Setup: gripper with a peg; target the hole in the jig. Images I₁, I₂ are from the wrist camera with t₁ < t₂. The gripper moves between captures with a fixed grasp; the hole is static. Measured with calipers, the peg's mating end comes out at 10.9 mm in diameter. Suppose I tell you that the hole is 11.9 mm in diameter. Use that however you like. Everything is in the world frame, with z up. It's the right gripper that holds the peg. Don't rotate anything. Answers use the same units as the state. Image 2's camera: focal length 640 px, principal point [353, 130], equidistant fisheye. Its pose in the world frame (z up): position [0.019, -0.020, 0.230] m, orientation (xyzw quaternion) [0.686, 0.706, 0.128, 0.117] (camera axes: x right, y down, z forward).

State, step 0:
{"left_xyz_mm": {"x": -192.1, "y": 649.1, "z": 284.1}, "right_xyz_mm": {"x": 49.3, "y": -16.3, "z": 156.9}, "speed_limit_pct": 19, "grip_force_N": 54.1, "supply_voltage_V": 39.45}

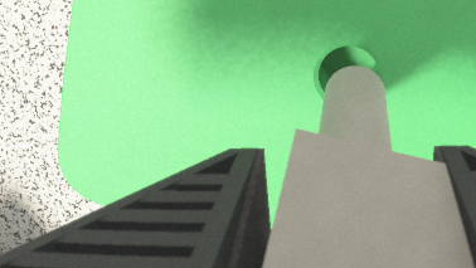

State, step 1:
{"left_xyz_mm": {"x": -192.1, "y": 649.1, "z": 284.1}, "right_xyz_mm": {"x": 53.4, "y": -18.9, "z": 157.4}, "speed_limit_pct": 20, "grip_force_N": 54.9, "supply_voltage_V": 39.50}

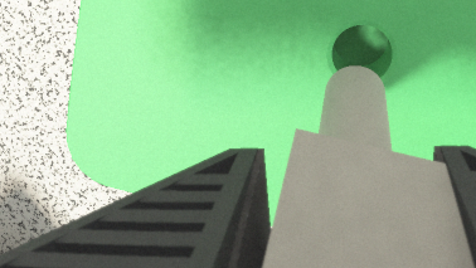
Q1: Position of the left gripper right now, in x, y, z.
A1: {"x": -192.1, "y": 649.1, "z": 284.1}
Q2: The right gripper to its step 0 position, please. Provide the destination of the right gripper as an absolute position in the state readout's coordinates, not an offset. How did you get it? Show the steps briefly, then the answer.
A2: Now at {"x": 53.4, "y": -18.9, "z": 157.4}
Move by {"x": -4.1, "y": 2.6, "z": -0.5}
x: 53.4 - 4.1 = 49.3
y: -18.9 + 2.6 = -16.3
z: 157.4 - 0.5 = 156.9
Final answer: {"x": 49.3, "y": -16.3, "z": 156.9}
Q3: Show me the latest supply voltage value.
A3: 39.50 V
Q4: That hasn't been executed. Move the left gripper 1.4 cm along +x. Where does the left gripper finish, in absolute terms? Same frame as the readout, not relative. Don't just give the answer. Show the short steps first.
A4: Now at {"x": -192.1, "y": 649.1, "z": 284.1}
Move by {"x": 14.0, "y": 0.0, "z": 0.0}
x: -192.1 + 14.0 = -178.1
y: 649.1 + 0.0 = 649.1
z: 284.1 + 0.0 = 284.1
Final answer: {"x": -178.1, "y": 649.1, "z": 284.1}
